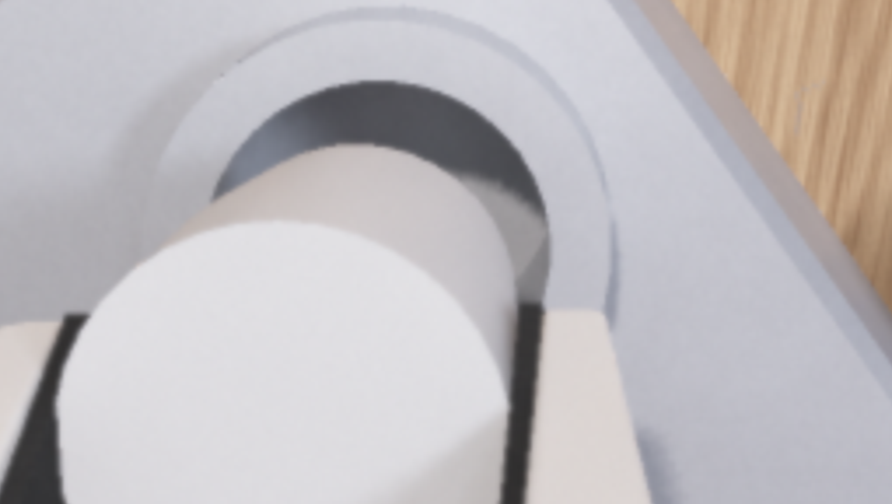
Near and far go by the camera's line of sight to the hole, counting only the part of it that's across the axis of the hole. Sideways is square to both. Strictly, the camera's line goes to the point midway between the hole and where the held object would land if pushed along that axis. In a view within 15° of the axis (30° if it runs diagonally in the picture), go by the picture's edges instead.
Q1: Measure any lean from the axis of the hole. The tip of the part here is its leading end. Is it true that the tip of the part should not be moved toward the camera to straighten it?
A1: Yes

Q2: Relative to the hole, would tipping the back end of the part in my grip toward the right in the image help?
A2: Yes

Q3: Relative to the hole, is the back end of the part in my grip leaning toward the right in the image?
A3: No
